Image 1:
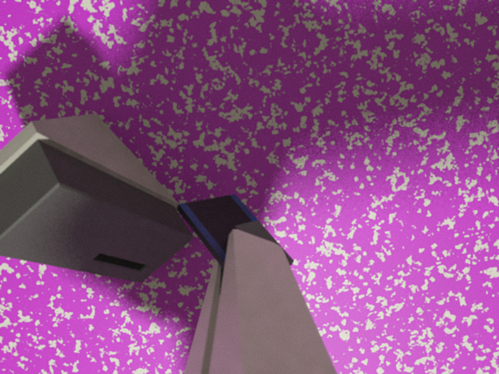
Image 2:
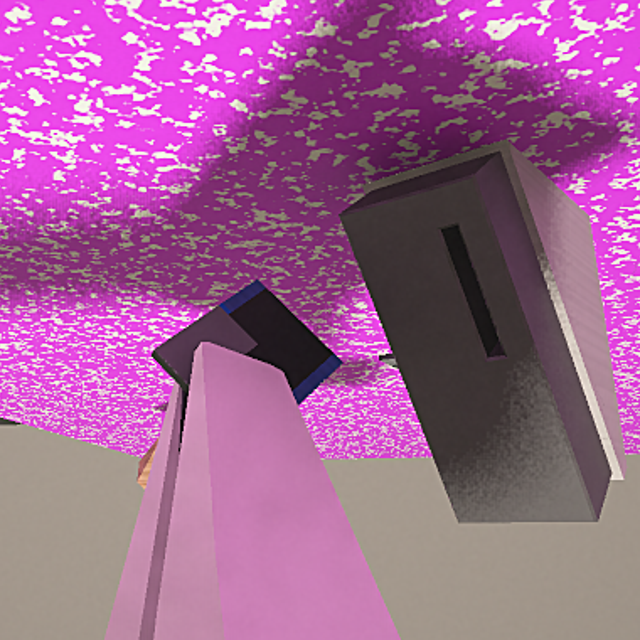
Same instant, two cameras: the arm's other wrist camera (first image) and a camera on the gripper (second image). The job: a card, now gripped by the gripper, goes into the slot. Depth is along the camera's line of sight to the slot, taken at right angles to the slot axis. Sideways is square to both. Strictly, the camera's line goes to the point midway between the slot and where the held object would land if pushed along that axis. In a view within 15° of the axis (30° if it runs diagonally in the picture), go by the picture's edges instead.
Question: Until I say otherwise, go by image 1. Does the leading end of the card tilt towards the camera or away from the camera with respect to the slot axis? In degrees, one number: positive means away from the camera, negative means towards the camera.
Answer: 2
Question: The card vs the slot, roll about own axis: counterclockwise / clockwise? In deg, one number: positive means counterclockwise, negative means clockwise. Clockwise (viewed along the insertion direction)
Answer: 32
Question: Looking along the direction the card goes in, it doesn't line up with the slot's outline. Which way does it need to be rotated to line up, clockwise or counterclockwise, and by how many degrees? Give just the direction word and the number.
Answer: clockwise 32
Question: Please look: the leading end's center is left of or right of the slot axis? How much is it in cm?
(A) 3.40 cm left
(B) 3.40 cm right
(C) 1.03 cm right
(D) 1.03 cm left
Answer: B
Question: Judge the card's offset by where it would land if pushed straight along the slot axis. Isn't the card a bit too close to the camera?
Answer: Yes
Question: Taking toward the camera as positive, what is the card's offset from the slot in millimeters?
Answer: 10.8 mm
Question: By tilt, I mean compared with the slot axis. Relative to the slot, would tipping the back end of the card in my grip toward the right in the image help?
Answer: No
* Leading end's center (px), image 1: [207, 200]
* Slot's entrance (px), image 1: [121, 263]
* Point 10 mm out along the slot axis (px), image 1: [134, 287]
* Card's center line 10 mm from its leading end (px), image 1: [224, 221]
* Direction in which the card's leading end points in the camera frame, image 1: [-0.59, -0.65, 0.48]
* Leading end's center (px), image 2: [297, 322]
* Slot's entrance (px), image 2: [472, 293]
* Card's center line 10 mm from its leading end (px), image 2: [270, 344]
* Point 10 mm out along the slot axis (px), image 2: [454, 317]
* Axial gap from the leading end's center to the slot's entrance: 0.20 cm
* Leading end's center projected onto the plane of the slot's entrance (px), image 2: [302, 318]
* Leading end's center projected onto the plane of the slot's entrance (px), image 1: [204, 196]
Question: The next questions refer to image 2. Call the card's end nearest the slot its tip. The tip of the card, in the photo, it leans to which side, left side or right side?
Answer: right
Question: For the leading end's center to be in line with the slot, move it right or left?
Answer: Right
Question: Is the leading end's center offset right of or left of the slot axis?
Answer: Left
